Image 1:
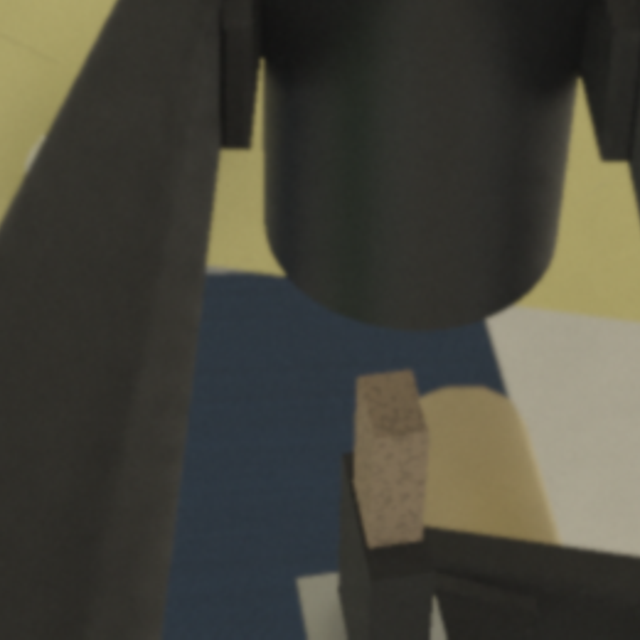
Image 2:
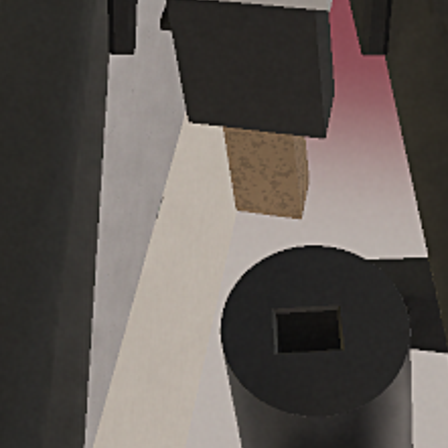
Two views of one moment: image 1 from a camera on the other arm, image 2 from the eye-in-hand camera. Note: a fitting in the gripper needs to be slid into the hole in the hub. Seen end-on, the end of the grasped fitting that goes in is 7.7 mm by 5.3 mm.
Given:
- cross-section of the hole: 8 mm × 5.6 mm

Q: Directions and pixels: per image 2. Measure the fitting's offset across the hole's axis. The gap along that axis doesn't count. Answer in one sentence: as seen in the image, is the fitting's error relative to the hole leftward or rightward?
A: Its error is leftward.
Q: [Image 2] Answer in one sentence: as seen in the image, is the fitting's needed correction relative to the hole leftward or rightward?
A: Its needed correction is rightward.
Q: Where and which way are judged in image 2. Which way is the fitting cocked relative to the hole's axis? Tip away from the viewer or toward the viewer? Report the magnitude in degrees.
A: 0.0°
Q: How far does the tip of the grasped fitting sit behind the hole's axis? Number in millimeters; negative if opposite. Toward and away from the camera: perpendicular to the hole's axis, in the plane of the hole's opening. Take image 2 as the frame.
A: 1.0
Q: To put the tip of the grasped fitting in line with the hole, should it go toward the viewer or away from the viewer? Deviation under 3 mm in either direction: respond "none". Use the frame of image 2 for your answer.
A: none
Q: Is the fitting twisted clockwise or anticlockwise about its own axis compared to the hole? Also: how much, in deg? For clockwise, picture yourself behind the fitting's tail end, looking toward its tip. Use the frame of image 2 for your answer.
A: clockwise, 13.9°
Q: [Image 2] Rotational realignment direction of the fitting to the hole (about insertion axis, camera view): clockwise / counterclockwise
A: counterclockwise
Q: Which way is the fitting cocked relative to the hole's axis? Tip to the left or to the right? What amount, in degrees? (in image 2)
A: left, 0.1°
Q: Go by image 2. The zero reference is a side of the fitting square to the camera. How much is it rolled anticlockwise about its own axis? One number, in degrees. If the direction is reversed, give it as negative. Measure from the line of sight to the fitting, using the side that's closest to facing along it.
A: -16.8
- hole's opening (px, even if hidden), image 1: [414, 211]
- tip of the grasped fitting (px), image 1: [393, 403]
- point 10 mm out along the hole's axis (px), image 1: [409, 295]
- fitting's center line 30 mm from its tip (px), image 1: [382, 593]
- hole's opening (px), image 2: [307, 329]
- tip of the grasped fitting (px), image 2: [273, 197]
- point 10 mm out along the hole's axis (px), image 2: [302, 285]
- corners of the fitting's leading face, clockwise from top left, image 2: [245, 174], [309, 182], [302, 220], [236, 211]
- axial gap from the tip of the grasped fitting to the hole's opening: 27.2 mm
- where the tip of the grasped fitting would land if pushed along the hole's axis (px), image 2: [289, 324]
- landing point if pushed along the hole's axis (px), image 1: [404, 191]
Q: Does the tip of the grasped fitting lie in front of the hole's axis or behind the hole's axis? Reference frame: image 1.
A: behind
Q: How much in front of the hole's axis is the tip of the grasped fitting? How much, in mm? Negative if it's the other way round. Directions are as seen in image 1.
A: -2.2
